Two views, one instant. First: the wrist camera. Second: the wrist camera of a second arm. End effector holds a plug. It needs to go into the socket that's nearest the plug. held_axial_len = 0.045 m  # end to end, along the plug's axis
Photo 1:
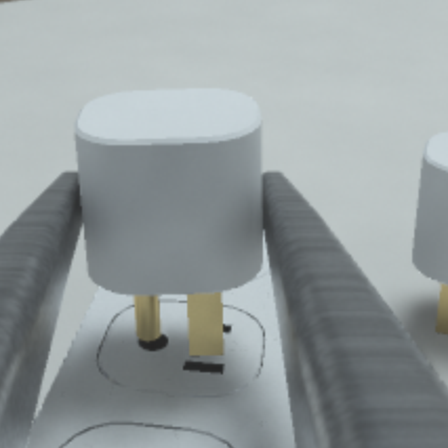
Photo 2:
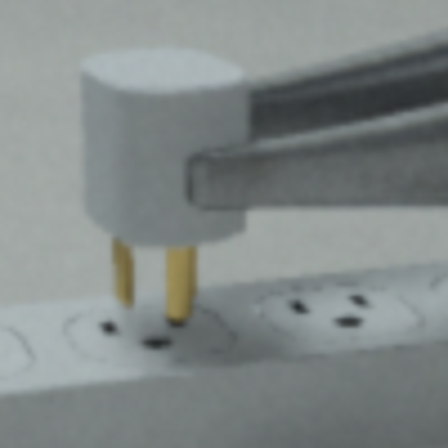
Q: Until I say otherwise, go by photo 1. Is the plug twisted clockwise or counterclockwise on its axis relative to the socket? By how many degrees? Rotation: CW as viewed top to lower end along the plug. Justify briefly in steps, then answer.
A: Across its lower end, its midline runs from (136, 335) to (222, 333)
Matched to the socket, that would run from (137, 331) to (222, 337)
So it's rolled about 9° counterclockwise
Answer: Counterclockwise, 9 degrees

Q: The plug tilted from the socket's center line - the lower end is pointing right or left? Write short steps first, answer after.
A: Lower end at (179, 334)
30 mm back along its center line: (172, 192)
If it were straight, that would be at (178, 193)
The difference has a component of 6.1 px left
At about 5.61 px/mm, that's 6.1 / 5.61 = 1.1 mm
Its top leans asin(1.1 / 30) = 2° that way, so its lower end points right
Answer: Right

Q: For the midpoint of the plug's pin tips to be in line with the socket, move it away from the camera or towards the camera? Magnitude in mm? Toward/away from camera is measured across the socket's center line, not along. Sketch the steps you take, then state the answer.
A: Photo 1: lower end at (179, 334), socket at (182, 344)
Photo 2: lower end at (166, 307), socket at (149, 332)
Let g be the gap along the axis, d the offset away from photo 1's camera, and s the offset to the right in photo 1
s ≈ -0.6 mm
In photo 1 it looks 1.8 mm out along the axis: 0.8 g + 0.59 d = 1.8
In photo 2 it looks 3.3 mm across the axis (right is positive): -0.92 d - 0.4 s = 3.3
Solving: g = 4.7 mm, d = -3.3 mm
Answer: Away, 3.3 mm
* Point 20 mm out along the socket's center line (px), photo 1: (181, 255)
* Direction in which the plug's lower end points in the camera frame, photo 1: [0.04, 0.94, 0.35]
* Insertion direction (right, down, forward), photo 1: [0.00, 0.94, 0.35]
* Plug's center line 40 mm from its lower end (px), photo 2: (163, 97)
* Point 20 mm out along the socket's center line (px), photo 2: (146, 229)
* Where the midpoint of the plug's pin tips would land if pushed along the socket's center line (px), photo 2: (166, 330)
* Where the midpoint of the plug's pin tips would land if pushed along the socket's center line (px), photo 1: (179, 355)

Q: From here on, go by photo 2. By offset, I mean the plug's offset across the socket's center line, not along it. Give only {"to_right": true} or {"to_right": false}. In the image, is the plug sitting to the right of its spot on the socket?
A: {"to_right": true}

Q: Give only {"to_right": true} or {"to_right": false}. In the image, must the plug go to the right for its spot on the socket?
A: {"to_right": false}
